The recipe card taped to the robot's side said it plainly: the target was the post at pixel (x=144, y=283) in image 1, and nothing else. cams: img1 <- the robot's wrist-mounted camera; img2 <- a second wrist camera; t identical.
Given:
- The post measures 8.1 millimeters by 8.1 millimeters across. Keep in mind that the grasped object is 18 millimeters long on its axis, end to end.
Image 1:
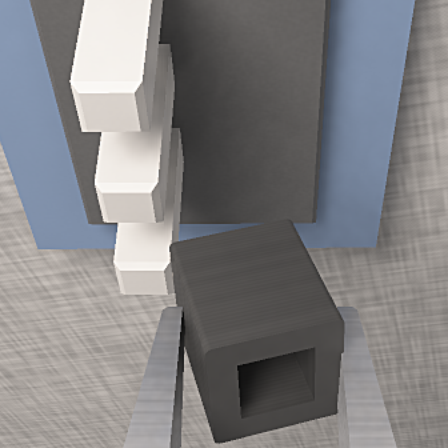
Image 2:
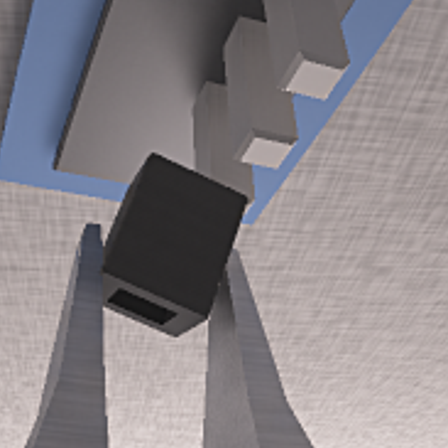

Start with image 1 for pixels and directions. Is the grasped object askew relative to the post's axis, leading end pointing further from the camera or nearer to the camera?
further

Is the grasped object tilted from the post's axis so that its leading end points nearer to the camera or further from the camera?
further

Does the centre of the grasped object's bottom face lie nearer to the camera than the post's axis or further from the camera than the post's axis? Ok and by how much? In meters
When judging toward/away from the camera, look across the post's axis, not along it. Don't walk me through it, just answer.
0.019 m nearer

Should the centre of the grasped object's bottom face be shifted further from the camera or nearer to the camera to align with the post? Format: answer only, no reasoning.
further

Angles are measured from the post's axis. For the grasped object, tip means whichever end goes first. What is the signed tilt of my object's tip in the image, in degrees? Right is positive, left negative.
-14.6°
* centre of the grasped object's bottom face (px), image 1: [234, 276]
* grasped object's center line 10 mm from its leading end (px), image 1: [256, 331]
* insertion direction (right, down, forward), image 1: [0.00, -0.80, 0.60]
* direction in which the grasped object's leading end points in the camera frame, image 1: [-0.28, -0.60, 0.75]
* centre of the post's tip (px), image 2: [313, 80]
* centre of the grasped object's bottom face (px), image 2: [185, 192]
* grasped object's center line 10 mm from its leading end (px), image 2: [162, 253]
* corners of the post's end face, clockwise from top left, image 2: [303, 60], [343, 70], [323, 99], [285, 89]
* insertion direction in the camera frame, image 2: [0.00, -0.80, 0.60]
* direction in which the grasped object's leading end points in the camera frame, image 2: [0.34, -0.83, 0.44]
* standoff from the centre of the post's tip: 0.011 m
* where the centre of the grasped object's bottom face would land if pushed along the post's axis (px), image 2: [184, 135]
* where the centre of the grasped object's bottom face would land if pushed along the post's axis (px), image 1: [235, 208]

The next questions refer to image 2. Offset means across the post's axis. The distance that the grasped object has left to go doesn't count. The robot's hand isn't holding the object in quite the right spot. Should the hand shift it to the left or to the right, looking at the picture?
It should shift it to the right.
